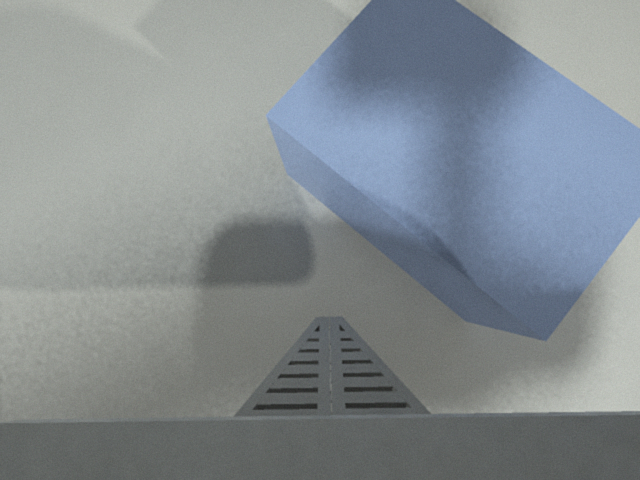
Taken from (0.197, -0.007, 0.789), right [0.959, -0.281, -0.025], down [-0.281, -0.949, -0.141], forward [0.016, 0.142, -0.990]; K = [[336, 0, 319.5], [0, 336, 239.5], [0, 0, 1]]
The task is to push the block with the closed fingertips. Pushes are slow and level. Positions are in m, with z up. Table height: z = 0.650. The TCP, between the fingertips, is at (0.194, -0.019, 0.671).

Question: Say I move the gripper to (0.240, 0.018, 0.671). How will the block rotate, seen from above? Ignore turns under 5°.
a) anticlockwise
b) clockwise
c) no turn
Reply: c
